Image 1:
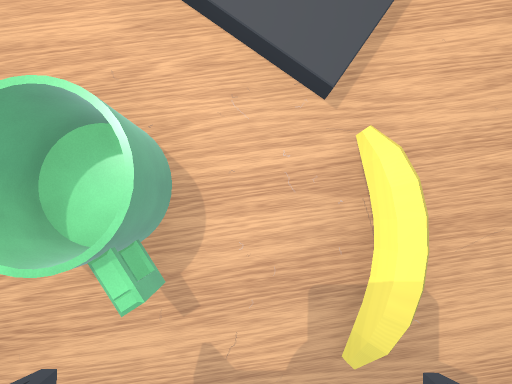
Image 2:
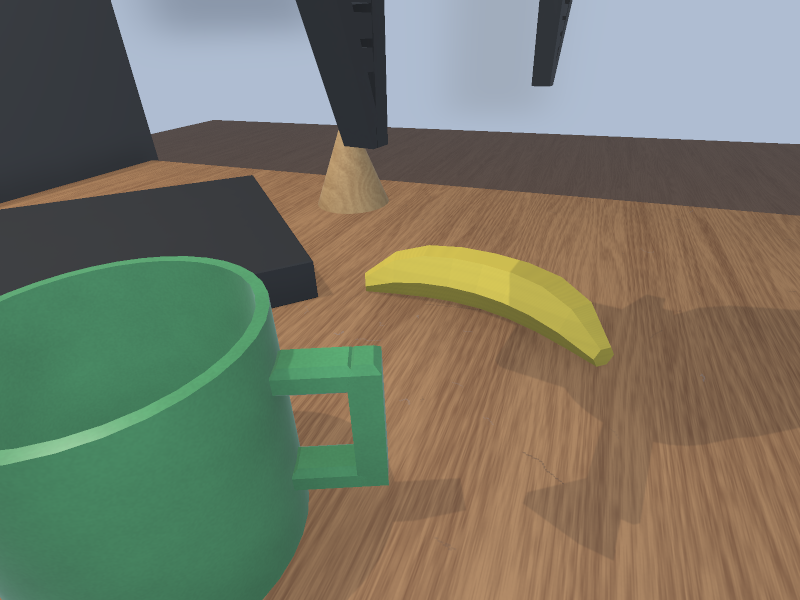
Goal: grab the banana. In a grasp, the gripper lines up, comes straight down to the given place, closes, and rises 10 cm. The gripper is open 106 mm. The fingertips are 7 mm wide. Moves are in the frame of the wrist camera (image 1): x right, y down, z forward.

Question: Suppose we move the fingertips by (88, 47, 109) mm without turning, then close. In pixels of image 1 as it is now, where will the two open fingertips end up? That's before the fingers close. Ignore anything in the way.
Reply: (309, 365) and (488, 367)

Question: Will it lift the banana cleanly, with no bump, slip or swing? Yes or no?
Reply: No

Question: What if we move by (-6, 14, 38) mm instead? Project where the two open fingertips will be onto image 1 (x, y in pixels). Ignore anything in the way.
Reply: (94, 366) and (365, 369)

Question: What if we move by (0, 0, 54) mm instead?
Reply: (124, 316) and (367, 320)

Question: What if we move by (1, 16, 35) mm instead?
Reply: (110, 374) and (385, 377)
